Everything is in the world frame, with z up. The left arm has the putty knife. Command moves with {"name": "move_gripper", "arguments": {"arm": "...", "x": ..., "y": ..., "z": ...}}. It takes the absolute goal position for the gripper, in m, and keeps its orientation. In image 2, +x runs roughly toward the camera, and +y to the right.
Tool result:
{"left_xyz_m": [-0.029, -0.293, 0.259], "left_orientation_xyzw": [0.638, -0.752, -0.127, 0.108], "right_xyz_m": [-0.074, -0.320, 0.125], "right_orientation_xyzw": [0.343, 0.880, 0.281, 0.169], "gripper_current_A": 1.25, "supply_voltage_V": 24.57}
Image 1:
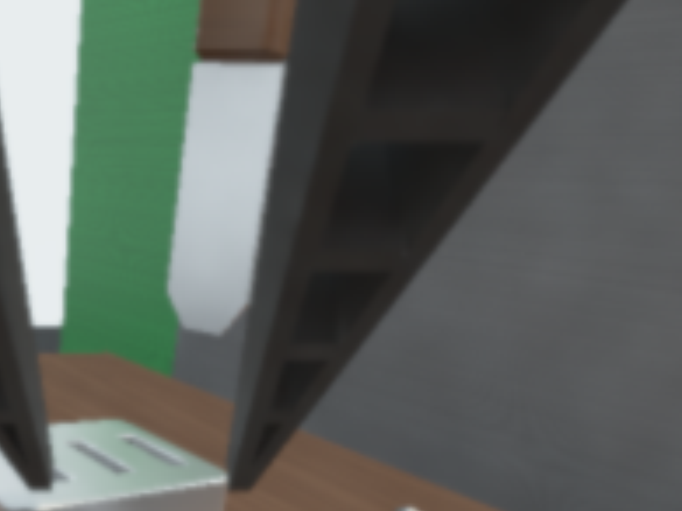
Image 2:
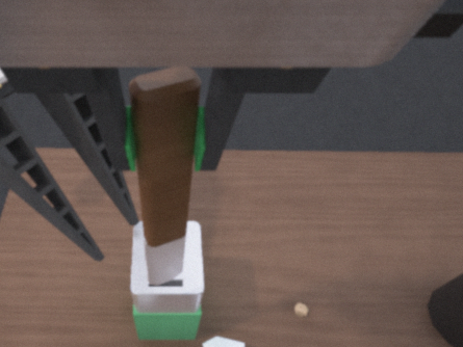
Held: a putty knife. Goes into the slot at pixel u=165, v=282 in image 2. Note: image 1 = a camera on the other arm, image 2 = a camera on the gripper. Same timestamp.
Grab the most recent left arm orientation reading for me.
[0.638, -0.752, -0.127, 0.108]
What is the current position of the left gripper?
[-0.029, -0.293, 0.259]
